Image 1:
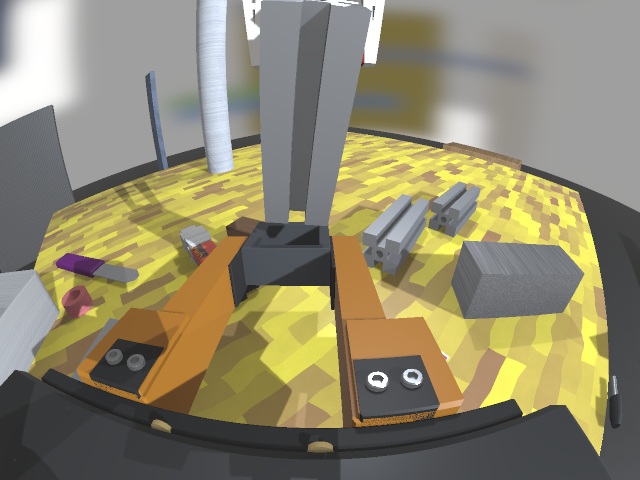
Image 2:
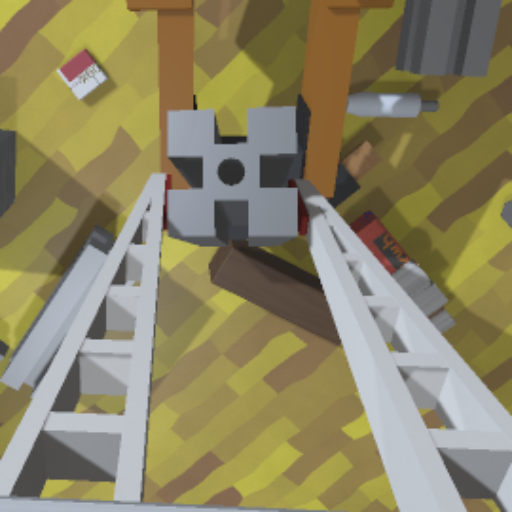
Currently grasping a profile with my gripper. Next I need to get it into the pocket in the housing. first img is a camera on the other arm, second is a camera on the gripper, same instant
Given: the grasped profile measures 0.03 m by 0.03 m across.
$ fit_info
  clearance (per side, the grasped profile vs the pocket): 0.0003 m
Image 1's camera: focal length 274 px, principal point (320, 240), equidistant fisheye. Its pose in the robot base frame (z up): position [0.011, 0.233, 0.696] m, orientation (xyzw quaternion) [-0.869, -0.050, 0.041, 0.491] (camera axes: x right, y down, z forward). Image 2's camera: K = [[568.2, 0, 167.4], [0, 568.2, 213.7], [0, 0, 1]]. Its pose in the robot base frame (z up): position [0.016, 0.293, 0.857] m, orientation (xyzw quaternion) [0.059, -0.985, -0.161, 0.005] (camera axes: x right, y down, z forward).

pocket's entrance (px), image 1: (291, 234)
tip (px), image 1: (297, 201)
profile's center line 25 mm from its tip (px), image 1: (300, 163)
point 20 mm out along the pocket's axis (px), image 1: (290, 198)
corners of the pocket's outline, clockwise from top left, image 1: (268, 225), (319, 225), (319, 244), (258, 244)
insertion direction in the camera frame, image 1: [0.00, 0.93, 0.37]
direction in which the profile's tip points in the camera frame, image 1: [-0.11, 0.58, 0.81]
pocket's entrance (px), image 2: (244, 195)
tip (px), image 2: (238, 208)
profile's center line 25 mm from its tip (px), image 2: (237, 202)
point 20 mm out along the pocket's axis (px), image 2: (249, 217)
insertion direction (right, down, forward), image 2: [0.03, -0.47, 0.88]
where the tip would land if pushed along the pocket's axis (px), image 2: (234, 188)
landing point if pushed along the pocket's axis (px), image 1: (298, 236)
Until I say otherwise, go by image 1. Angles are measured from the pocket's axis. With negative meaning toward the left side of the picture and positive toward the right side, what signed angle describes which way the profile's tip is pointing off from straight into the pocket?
-3°
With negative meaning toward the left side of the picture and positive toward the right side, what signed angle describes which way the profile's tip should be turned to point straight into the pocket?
+3°
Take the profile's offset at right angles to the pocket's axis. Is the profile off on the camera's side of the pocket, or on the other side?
the camera's side
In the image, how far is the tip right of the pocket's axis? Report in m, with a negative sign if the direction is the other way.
+0.0040
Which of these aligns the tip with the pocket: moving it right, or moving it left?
left
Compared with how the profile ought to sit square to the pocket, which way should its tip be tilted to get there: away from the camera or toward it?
Toward it
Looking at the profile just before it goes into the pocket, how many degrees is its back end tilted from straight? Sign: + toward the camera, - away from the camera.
+33°
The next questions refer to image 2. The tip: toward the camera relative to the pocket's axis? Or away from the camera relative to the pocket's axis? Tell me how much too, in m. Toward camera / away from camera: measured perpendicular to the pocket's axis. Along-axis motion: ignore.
0.0042 m toward
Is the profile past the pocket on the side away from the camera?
No
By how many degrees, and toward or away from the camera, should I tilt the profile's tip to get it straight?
33 degrees, toward the camera.
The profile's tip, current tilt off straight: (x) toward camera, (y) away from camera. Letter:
y
